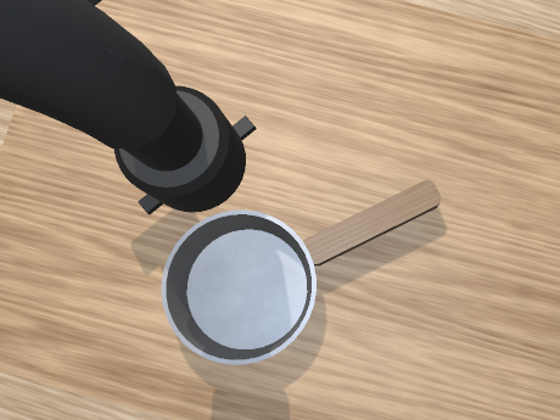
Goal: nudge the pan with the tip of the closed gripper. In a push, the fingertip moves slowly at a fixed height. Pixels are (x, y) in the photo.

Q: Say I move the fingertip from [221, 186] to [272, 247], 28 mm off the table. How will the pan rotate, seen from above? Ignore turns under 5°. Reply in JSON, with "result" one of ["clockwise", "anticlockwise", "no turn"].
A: {"result": "clockwise"}
